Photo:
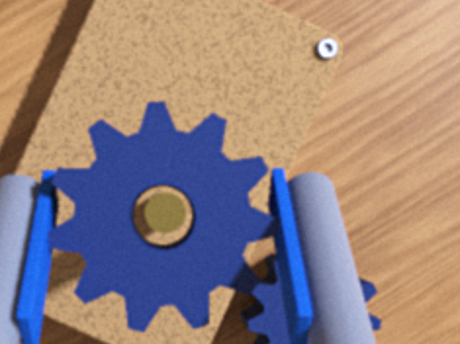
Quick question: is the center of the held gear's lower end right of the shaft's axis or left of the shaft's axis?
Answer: left

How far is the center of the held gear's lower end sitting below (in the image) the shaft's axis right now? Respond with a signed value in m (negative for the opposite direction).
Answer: -0.0001

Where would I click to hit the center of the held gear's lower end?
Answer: x=162, y=215

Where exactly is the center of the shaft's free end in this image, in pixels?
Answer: x=165, y=212

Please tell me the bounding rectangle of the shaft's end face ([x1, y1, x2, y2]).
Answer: [144, 192, 185, 233]

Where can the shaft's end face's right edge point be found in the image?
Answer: x=185, y=212

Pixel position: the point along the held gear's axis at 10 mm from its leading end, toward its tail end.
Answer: x=162, y=216

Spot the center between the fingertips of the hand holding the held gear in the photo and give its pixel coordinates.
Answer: x=163, y=186

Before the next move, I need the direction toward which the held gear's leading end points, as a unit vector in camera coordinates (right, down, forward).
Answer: [0.00, 0.01, 1.00]

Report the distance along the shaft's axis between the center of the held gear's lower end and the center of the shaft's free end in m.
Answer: Hard to tell when looking along the axis: probably 0.0140 to 0.0340 m. A side view would help.

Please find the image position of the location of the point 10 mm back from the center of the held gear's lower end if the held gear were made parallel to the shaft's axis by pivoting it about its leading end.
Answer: x=163, y=216
